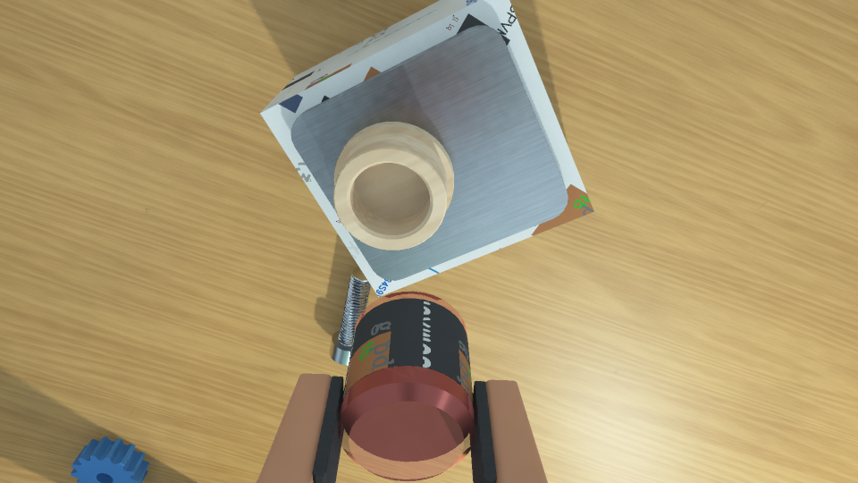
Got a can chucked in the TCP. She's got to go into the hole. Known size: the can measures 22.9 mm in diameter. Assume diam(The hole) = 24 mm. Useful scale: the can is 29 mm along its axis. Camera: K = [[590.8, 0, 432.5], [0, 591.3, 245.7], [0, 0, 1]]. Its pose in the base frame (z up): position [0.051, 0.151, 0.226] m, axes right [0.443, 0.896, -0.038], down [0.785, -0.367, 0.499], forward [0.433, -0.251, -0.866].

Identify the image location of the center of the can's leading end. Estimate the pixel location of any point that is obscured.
(411, 331)
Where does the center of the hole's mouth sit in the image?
(389, 201)
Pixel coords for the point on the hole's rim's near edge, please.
(395, 164)
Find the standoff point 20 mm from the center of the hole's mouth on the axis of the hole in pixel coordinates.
(382, 234)
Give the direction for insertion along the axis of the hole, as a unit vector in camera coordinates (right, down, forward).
[0.04, -0.50, 0.87]
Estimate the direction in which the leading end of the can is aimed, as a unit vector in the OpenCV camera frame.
[-0.01, -0.50, 0.86]
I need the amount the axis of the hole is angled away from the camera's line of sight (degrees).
26°
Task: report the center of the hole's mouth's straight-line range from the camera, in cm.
17.6 cm
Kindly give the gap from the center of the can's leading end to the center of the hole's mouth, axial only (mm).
61.6 mm
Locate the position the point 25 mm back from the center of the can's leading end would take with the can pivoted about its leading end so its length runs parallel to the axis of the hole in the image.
(400, 423)
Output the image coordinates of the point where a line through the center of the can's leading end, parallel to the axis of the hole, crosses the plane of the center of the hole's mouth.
(425, 201)
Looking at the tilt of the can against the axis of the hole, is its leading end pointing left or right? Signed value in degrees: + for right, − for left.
-3
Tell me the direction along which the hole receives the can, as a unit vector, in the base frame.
[0.00, 0.00, -1.00]
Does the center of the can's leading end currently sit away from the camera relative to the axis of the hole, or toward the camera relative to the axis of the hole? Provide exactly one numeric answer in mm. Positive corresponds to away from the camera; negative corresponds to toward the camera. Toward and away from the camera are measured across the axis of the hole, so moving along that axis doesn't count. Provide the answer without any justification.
-2.1
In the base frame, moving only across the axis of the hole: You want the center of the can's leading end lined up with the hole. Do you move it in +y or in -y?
-y
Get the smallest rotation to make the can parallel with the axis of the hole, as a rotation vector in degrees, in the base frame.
[2, -1, 0]
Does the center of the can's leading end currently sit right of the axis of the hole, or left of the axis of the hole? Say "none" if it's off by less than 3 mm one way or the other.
right
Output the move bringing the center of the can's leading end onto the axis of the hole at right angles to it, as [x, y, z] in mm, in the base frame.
[-4.5, -9.6, 0.0]
